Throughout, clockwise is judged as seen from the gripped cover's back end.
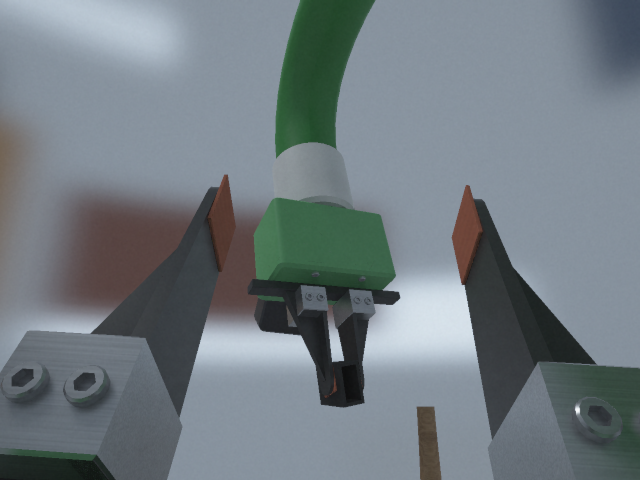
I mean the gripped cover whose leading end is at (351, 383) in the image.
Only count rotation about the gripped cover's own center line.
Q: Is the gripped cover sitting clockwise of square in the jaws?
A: Yes
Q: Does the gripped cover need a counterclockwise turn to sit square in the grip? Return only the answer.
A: Yes
